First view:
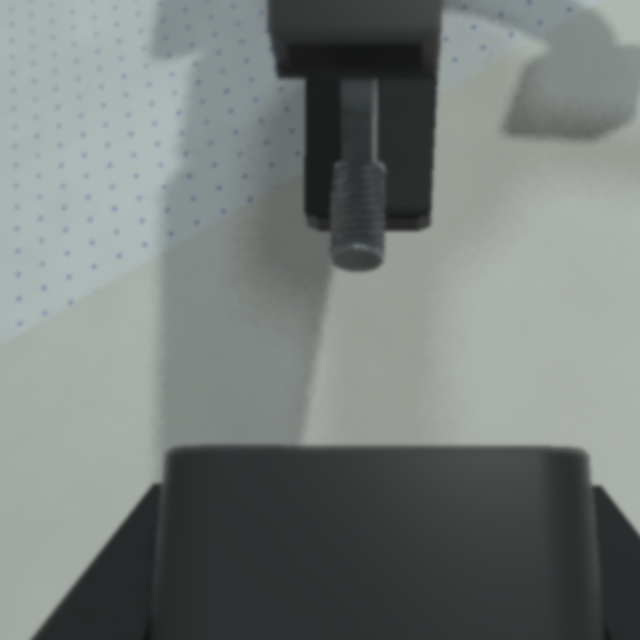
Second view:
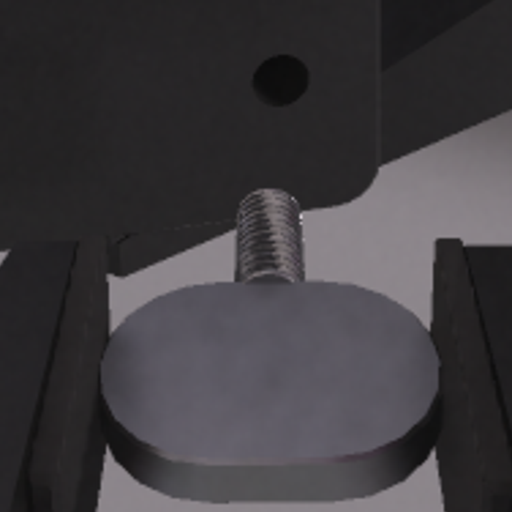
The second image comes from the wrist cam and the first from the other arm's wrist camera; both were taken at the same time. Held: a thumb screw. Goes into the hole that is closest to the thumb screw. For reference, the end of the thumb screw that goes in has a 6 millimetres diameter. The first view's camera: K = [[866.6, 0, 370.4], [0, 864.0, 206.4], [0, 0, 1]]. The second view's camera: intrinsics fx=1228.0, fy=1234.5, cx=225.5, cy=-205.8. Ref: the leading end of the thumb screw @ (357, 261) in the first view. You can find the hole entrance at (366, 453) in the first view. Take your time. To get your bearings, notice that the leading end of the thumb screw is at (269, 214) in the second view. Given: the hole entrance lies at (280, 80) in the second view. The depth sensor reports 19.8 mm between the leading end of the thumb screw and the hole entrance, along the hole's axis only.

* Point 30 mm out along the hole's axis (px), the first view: (368, 152)
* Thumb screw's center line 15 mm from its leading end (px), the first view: (360, 142)
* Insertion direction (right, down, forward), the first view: [0.00, 0.94, -0.34]
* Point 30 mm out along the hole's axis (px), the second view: (350, 271)
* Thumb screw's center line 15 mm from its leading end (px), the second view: (269, 334)
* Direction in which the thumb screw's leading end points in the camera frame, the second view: [0.03, -0.31, 0.95]
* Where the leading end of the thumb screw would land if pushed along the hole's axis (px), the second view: (235, 96)
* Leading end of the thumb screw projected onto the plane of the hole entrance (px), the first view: (355, 457)
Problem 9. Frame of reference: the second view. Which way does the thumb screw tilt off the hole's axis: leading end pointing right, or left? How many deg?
10° right
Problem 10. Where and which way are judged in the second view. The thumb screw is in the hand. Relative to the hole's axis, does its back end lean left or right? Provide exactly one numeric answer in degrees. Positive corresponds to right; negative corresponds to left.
-10
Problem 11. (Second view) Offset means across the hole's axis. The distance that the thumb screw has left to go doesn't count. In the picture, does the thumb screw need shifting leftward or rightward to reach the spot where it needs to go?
It needs shifting rightward.
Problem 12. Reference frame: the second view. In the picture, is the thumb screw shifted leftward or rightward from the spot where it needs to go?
It's shifted leftward.
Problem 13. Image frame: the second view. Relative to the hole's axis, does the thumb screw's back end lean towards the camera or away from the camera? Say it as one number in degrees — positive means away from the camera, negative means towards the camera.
-3
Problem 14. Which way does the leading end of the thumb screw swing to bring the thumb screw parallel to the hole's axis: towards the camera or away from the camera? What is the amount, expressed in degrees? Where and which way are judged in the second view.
3° towards
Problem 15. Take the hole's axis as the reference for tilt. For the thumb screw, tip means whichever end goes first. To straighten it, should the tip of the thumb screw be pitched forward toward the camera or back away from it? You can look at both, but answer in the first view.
The tip should be pitched back away from the camera.
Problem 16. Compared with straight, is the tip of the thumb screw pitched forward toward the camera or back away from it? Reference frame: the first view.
The tip is pitched forward toward the camera.
